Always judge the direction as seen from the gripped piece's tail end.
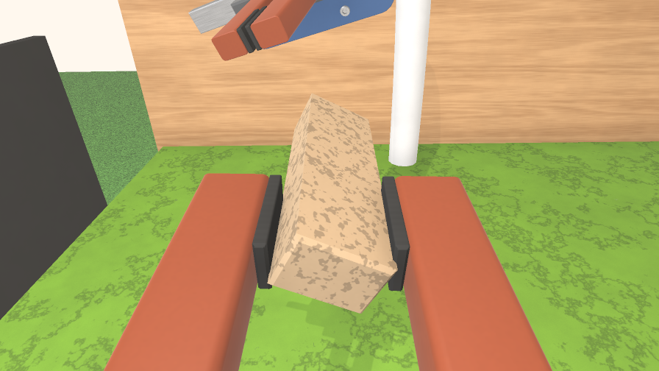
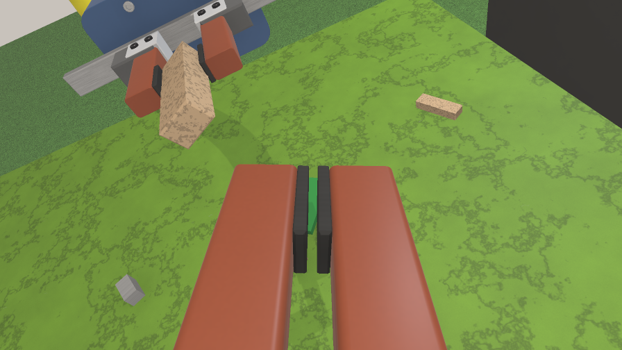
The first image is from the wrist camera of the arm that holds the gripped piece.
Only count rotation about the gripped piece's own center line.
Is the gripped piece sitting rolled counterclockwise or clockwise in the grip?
clockwise

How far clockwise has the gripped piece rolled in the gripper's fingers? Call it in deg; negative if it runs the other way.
26
